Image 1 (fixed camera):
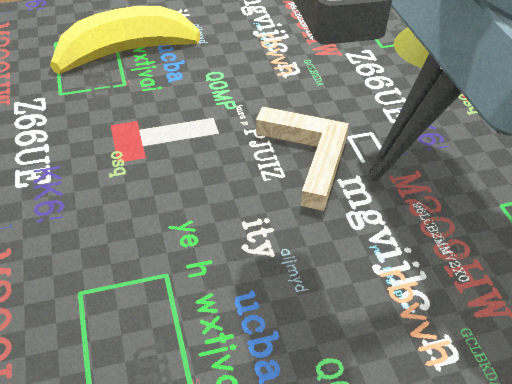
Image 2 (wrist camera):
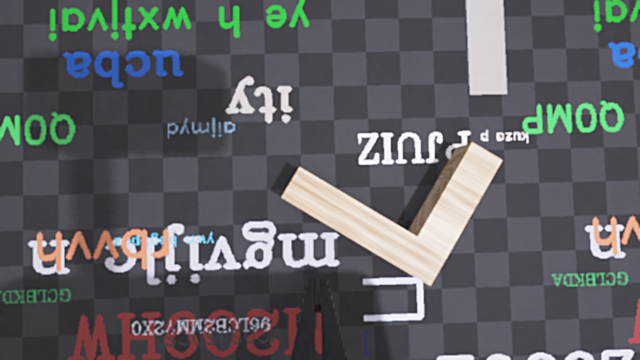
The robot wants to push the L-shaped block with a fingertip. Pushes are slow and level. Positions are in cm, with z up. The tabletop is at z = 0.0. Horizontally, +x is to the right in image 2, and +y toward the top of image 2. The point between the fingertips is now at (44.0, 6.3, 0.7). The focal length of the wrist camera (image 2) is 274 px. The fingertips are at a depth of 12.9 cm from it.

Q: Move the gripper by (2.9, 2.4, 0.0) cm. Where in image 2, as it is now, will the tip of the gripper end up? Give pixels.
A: (378, 229)

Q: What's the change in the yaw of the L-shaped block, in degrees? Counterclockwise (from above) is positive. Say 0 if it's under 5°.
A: 0

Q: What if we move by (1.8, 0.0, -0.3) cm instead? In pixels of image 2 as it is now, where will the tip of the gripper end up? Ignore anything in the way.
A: (355, 278)
